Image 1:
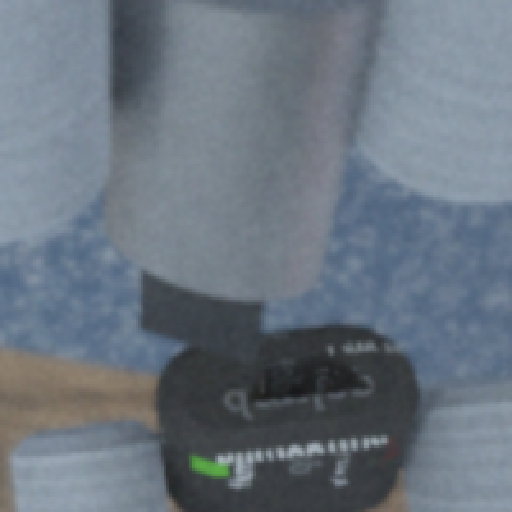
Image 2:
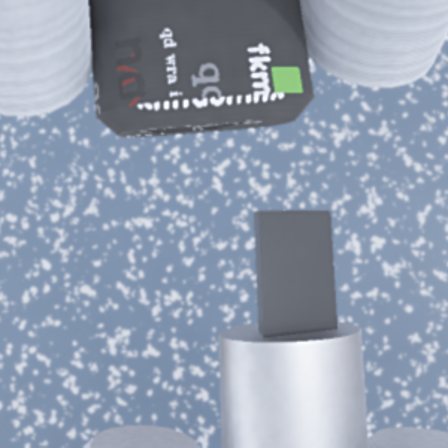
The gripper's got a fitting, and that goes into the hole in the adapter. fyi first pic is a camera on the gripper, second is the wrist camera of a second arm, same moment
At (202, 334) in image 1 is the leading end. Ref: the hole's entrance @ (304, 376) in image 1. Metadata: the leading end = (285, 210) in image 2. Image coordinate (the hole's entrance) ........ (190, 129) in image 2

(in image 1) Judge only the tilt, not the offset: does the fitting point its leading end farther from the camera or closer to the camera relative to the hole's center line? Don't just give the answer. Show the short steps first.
Leading end at (202, 334)
30 mm back along its center line: (229, 43)
If it were straight, that would be at (191, 64)
The difference has a component of 23.6 px farther from the camera
At about 12.21 px/mm, that's 23.6 / 12.21 = 1.9 mm
Its back end leans asin(1.9 / 30) = 4° that way, so its leading end points closer to the camera
So: Closer

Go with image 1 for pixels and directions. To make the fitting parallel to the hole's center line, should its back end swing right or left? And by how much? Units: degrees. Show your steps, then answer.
Leading end at (202, 334)
30 mm back along its center line: (229, 43)
If it were straight, that would be at (191, 64)
The difference has a component of 35.9 px right
At about 17.27 px/mm, that's 35.9 / 17.27 = 2.1 mm
Its back end leans asin(2.1 / 30) = 4° that way, so its leading end points left
So: 4° left

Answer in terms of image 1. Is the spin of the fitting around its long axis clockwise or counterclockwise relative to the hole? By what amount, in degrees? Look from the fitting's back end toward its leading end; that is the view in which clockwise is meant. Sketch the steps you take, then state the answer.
Across its leading end, its midline runs from (148, 316) to (257, 352)
Matched to the hole, that would run from (145, 338) to (259, 329)
So it's rolled about 27° clockwise
So: 27° clockwise

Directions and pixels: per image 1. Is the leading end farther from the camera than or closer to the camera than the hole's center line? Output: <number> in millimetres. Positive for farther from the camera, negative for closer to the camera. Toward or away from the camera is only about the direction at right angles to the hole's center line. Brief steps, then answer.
Image 1: leading end at (202, 334), hole at (304, 376)
Image 2: leading end at (285, 210), hole at (190, 129)
Let g be the gap along the axis, d the offset away from image 1's camera, and s the offset to the right in image 1
s ≈ -8.2 mm
In image 1 it looks 2.2 mm out along the axis: 0.49 g + 0.87 d + 0.07 s = 2.2
In image 2 it looks 8.9 mm out along the axis: 0.99 g + 0.12 d - 0.04 s = 8.9
Solving: g = 8.9 mm, d = -1.8 mm
So: -1.8

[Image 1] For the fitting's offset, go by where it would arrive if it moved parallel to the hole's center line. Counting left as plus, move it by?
-8.2 mm

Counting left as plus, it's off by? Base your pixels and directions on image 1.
8.2 mm
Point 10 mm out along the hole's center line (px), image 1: (310, 312)
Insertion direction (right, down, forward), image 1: [0.12, 0.64, 0.76]
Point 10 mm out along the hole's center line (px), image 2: (202, 229)
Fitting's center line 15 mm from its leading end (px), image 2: (293, 370)
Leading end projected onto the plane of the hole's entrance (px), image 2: (272, 122)
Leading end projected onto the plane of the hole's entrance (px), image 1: (204, 388)

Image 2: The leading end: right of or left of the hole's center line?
Right

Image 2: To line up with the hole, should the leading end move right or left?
Left
